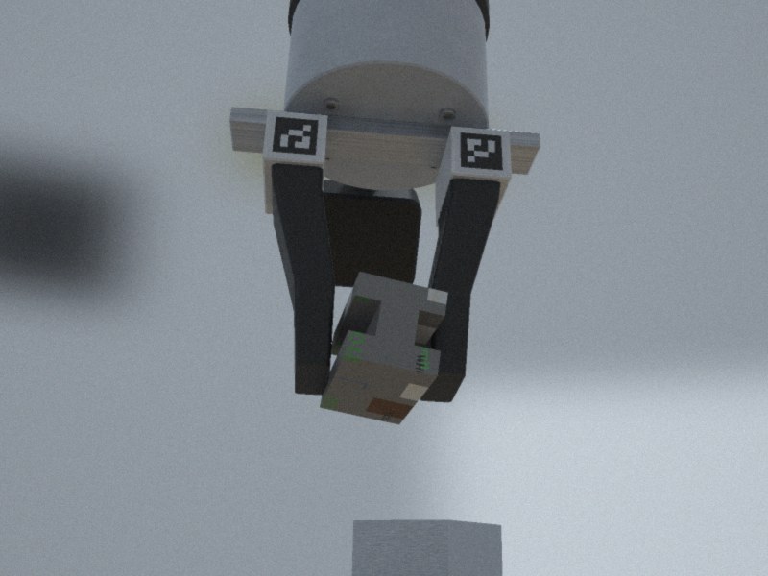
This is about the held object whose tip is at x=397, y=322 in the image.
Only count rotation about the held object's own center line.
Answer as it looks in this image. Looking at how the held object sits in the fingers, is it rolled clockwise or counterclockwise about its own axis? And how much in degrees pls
clockwise, 7°

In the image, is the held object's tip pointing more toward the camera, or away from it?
toward
